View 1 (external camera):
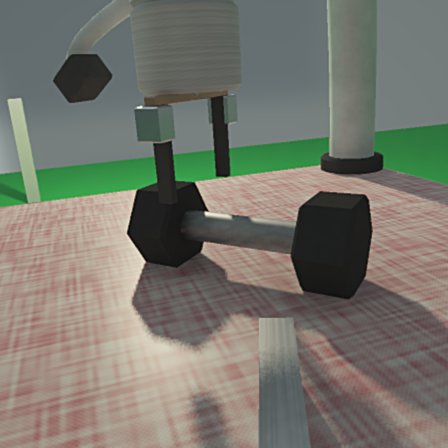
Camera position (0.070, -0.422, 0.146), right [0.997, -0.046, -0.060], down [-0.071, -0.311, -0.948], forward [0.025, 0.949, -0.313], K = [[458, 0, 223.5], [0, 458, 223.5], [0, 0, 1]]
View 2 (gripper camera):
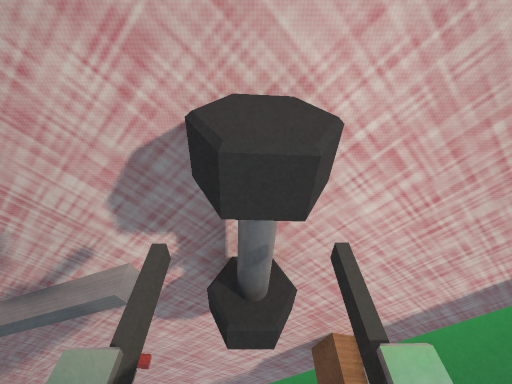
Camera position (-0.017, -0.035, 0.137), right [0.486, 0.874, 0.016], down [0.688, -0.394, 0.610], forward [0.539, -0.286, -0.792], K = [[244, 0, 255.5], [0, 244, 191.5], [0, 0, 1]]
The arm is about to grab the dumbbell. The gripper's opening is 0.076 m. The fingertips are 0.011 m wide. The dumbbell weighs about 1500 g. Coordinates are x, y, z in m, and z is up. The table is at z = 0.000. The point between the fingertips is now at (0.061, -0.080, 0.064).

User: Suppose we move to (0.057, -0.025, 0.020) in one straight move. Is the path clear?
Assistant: No.

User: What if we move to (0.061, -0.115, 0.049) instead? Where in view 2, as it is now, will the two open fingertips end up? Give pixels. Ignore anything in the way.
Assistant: (127, 249) and (265, 248)

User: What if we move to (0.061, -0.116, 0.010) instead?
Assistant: (149, 204) and (261, 204)

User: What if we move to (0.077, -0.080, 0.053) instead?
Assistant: (194, 250) and (336, 250)

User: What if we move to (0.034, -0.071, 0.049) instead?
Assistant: (152, 182) and (323, 182)

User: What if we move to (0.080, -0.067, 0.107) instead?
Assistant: (200, 368) and (417, 365)

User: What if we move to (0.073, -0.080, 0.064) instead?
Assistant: (184, 263) and (339, 262)

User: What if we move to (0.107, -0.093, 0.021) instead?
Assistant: (214, 244) and (320, 243)

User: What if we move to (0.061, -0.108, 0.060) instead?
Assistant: (129, 262) and (278, 261)
